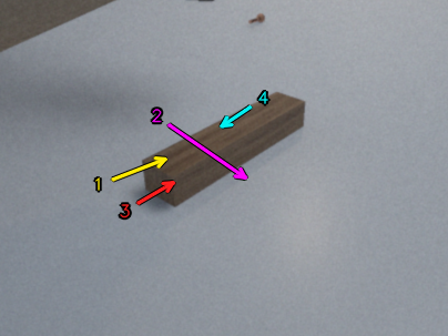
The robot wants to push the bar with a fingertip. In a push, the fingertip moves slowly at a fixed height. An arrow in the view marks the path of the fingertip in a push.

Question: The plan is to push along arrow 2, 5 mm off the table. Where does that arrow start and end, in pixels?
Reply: From (169, 125) to (245, 177)

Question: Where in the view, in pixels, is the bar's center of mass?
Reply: (233, 141)

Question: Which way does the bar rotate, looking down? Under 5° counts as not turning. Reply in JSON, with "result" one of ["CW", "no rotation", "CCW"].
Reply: {"result": "CCW"}
